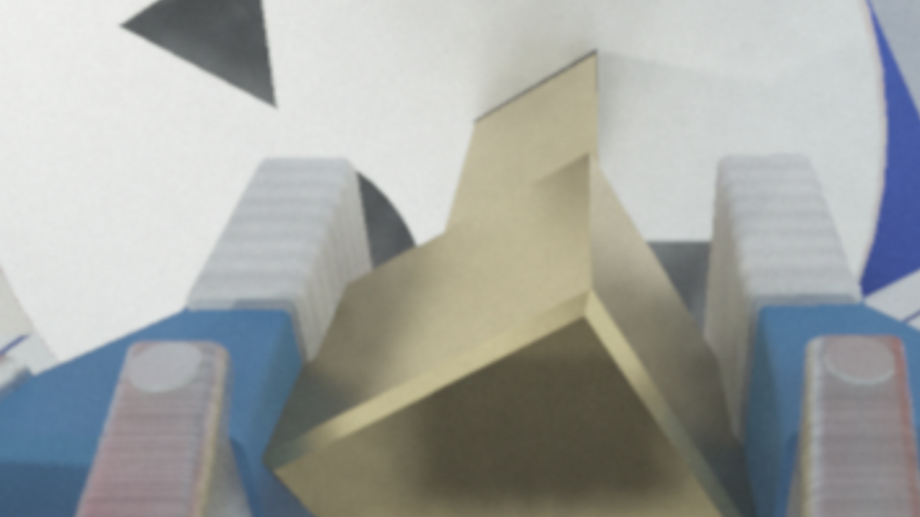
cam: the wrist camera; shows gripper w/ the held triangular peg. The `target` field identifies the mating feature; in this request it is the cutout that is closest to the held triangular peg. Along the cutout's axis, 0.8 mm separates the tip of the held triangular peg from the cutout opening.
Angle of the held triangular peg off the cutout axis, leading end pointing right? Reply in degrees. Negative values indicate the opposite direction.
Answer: 0
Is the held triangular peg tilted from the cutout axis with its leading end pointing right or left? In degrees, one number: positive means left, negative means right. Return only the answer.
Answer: 0
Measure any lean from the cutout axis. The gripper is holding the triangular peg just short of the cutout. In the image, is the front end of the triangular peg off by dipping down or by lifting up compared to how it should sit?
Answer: up
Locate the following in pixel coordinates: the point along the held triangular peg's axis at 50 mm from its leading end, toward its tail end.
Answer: (541, 290)
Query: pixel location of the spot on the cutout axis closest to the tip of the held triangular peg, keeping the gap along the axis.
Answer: (555, 122)
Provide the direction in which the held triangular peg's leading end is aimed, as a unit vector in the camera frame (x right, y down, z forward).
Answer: [-0.02, -0.50, 0.87]
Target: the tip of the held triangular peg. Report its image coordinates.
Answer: (555, 122)
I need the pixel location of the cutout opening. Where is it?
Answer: (555, 121)
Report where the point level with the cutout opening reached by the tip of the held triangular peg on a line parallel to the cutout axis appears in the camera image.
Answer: (555, 120)
